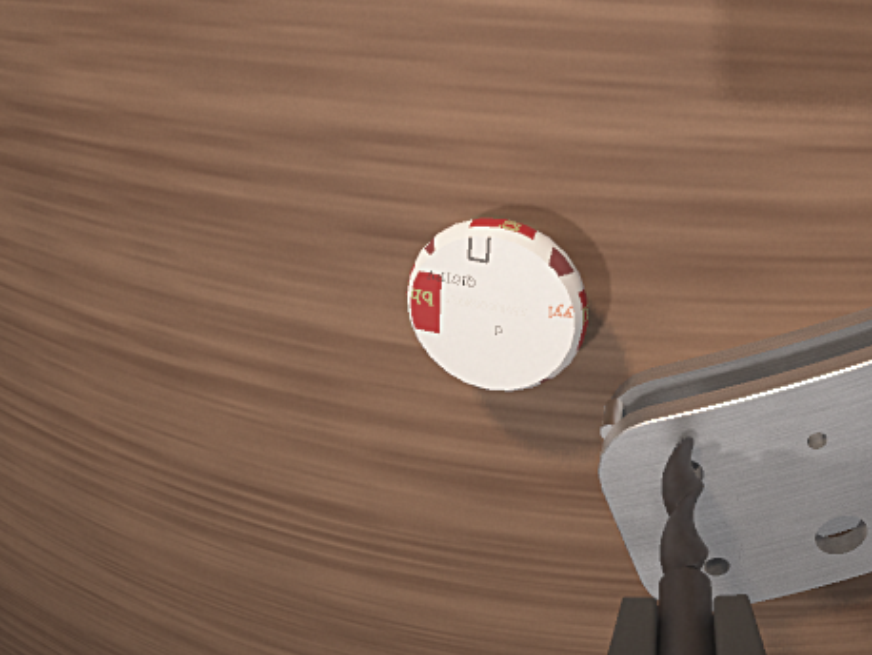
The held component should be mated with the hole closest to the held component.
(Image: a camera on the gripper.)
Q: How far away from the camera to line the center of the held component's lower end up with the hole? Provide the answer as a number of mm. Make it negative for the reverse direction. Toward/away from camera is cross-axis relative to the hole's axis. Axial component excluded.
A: 10.4
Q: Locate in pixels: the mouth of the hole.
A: (683, 474)
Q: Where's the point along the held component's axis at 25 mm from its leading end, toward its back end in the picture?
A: (683, 510)
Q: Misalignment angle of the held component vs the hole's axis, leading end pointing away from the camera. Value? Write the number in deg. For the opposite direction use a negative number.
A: 1
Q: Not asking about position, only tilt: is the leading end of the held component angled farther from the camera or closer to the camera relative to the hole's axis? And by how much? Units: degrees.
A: 1° farther
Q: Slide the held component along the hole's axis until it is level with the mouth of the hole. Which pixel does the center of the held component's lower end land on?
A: (682, 441)
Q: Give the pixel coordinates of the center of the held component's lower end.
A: (682, 450)
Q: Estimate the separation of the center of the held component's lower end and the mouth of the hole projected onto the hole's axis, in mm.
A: 4.3
